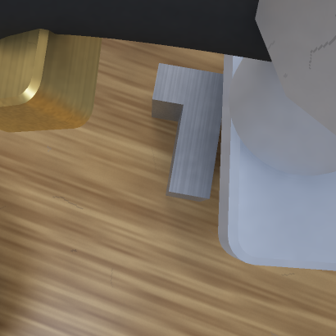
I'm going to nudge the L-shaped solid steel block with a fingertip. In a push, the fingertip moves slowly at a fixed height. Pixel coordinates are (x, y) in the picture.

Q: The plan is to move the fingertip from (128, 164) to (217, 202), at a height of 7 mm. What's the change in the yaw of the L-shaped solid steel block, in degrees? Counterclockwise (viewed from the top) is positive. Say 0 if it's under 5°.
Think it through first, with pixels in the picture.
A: In the picture, it goes mostly right.
The center of mass is at (189, 129). Projected to the push's height, it's at (187, 133).
The push's line passes below the center of mass.
Pushing right, below the center of mass, turns it counterclockwise.
Answer: 48
